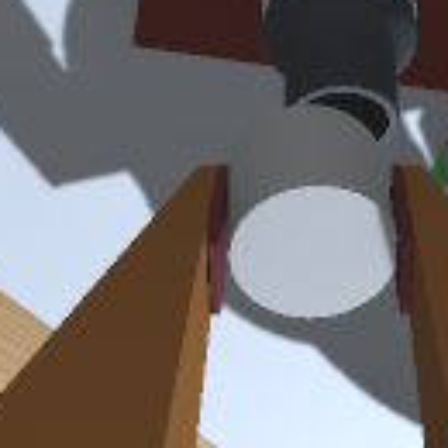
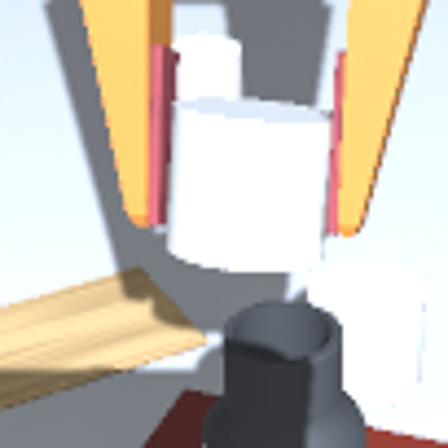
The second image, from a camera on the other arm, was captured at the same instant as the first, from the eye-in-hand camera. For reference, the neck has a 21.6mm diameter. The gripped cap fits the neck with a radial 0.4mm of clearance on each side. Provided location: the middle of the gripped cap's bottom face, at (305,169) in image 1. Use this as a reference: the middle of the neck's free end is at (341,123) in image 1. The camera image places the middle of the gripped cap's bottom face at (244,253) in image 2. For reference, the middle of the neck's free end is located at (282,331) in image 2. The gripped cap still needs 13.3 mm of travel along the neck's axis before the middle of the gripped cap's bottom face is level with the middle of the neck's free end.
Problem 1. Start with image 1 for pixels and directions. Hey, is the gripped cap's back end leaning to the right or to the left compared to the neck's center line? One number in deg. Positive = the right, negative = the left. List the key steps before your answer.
Leading end at (305,169)
20 mm back along its center line: (312,239)
If it were straight, that would be at (305,264)
The difference has a component of 8.4 px to the right
At about 6.04 px/mm, that's 8.4 / 6.04 = 1.4 mm
Its back end leans asin(1.4 / 20) = 4° that way, so its leading end points to the left
So: 4
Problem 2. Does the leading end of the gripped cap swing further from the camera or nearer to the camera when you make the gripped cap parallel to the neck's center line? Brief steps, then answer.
If it were straight, the gripped cap would be seen about 53° from end-on
It's seen about 35° from end-on
Its back end leans 53 - 35 = 18° nearer to the camera, so its leading end points further from the camera
So: nearer
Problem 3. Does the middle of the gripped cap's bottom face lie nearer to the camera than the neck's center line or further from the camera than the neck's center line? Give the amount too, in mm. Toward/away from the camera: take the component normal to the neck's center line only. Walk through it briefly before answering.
Image 1: leading end at (305,169), neck at (341,123)
Image 2: leading end at (244,253), neck at (282,331)
Let g be the gap along the axis, d the offset away from image 1's camera, and s the offset to the right in image 1
s ≈ -6.7 mm
In image 1 it looks 8.0 mm out along the axis: 0.77 g + 0.64 d + 0.01 s = 8.0
In image 2 it looks 13.5 mm out along the axis: 0.84 g - 0.54 d - 0.08 s = 13.5
Solving: g = 13.3 mm, d = -3.4 mm
So: nearer, 3.4 mm
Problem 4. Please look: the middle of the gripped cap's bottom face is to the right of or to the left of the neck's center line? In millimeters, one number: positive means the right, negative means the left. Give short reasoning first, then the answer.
Leading end at (305,169), neck at (341,123)
Gap along the axis ≈ 13.3 mm
Pushed straight on, it lands at (305,112)
Its miss has a component of 36.3 px to the left
Scale that way ≈ 5.39 px/mm
Offset = 36.3 / 5.39 = 6.7 mm
So: -6.7
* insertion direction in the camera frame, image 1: [0.00, -0.78, 0.63]
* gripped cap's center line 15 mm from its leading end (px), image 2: (251,165)
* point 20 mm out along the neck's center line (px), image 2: (280,230)
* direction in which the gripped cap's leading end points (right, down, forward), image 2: [-0.09, 0.91, 0.40]
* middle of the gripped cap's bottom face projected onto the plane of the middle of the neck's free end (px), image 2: (247,318)
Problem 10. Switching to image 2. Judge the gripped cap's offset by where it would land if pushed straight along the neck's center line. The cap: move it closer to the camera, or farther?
Closer
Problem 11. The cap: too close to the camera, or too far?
Too far
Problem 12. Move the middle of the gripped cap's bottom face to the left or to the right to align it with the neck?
right
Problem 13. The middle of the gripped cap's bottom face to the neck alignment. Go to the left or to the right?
right
